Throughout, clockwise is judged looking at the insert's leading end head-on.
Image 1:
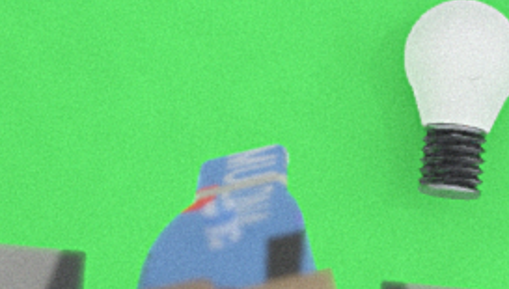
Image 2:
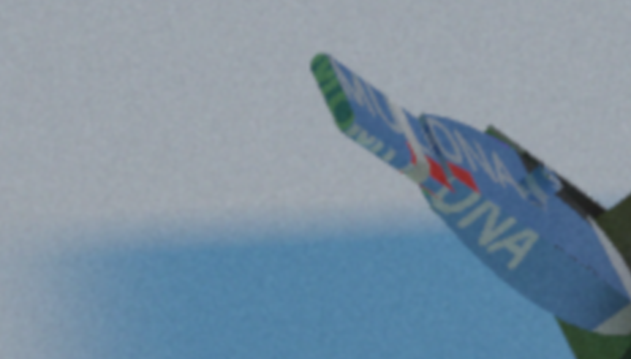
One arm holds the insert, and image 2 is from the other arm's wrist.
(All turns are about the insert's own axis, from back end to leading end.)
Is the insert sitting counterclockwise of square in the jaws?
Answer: no
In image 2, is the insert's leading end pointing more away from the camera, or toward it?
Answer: toward
